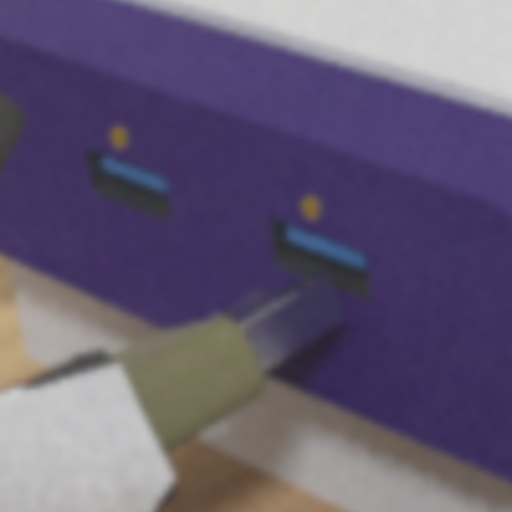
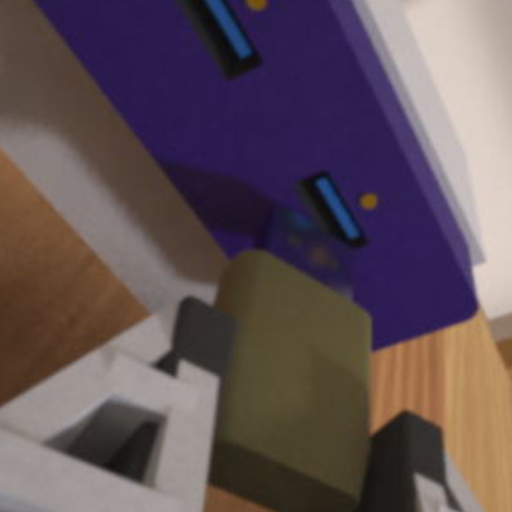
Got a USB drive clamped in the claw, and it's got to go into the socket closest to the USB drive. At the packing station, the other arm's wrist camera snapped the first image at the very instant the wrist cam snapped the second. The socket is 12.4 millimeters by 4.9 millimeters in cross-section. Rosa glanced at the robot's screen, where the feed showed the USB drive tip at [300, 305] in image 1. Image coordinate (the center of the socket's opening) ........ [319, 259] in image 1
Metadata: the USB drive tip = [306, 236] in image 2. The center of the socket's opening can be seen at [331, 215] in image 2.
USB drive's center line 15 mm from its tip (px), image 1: [177, 379]
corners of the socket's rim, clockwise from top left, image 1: [269, 217], [366, 253], [372, 303], [275, 265]
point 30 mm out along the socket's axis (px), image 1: [63, 411]
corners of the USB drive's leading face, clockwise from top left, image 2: [276, 199], [355, 248], [334, 270], [256, 223]
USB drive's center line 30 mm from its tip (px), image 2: [280, 425]
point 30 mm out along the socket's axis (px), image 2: [314, 393]
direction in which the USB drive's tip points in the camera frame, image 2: [0.02, -0.64, 0.77]
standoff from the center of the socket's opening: 2.9 mm
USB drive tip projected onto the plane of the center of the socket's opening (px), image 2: [308, 223]
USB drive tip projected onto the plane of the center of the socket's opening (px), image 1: [322, 291]
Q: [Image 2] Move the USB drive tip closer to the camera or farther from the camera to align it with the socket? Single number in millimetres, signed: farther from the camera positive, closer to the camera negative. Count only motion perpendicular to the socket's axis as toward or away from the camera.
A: -1.7
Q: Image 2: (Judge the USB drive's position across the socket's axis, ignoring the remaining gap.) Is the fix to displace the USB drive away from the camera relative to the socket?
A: No
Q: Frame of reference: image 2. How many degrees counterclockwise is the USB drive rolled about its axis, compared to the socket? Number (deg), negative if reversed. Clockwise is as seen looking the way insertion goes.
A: 27
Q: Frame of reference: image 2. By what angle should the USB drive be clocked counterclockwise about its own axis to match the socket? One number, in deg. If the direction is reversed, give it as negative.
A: -27
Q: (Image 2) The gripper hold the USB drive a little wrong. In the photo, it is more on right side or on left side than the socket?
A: Left side
